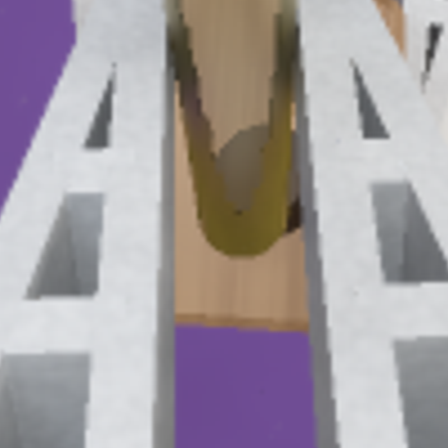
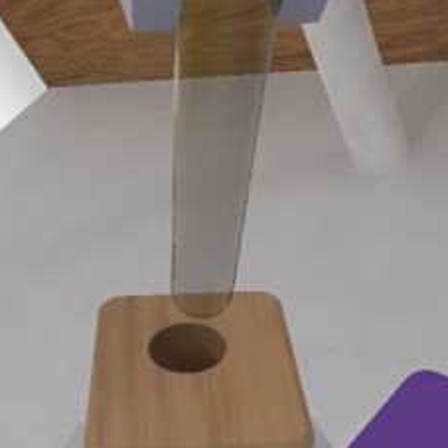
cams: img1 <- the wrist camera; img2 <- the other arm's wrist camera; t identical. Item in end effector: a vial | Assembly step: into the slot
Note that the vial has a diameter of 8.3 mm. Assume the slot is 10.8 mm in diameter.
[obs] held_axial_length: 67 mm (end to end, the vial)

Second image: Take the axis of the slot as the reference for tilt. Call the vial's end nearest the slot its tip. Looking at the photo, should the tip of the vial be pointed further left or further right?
It should be pointed further right.

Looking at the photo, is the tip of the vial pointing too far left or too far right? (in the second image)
It's pointing too far left.

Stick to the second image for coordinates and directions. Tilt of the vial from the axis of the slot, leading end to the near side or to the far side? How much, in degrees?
Far side, 18 degrees

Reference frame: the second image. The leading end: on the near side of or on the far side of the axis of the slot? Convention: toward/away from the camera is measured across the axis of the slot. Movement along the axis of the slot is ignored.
Far side

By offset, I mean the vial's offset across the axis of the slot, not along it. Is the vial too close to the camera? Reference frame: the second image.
No.
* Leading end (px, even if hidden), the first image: (243,214)
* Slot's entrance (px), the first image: (266,180)
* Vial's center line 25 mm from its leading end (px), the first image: (238,131)
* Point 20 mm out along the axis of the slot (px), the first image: (271,192)
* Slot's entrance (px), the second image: (187,347)
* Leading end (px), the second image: (201,295)
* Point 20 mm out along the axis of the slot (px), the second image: (183,213)
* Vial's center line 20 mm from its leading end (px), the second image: (211,181)
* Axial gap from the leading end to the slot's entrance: 6.4 mm
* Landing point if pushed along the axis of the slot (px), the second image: (201,333)
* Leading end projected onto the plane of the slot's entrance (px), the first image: (242,210)

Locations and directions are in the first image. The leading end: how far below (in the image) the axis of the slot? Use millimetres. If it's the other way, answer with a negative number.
2.7

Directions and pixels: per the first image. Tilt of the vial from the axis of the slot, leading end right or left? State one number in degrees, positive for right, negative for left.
1
